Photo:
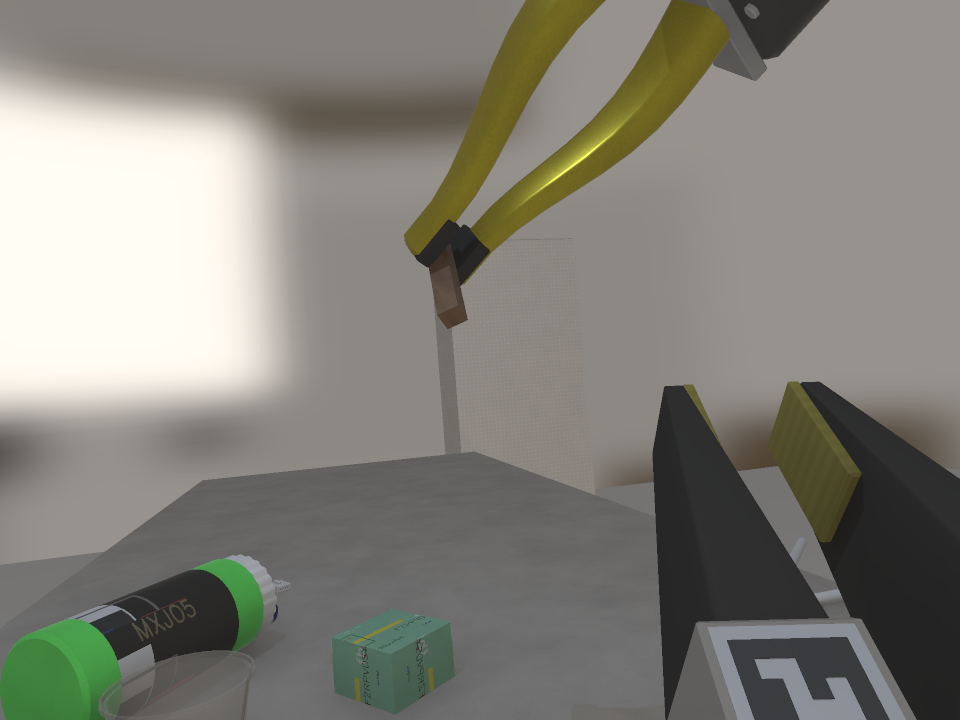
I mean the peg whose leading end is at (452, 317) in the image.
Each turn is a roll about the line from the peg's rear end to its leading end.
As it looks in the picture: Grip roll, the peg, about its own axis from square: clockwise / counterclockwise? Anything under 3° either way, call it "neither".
clockwise
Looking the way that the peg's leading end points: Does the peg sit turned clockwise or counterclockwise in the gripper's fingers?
counterclockwise
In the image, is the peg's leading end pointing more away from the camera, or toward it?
toward
